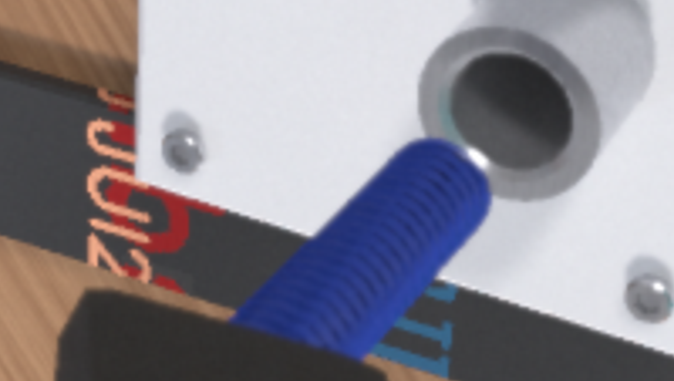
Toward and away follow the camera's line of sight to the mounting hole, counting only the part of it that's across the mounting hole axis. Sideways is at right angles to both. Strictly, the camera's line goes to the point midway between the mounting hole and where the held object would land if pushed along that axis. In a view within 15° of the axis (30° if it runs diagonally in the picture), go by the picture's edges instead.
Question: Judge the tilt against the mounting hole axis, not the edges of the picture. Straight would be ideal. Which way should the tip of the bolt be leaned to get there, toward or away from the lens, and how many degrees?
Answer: Away from the lens, 2°
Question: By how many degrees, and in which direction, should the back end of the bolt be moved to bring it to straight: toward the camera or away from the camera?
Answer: 2°, toward the camera
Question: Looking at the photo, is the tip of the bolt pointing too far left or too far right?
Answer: It's pointing too far right.
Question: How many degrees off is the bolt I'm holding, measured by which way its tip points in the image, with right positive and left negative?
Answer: 2°
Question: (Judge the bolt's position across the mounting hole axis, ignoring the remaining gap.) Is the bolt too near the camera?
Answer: No
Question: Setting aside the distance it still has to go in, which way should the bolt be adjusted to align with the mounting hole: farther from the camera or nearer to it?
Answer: Nearer
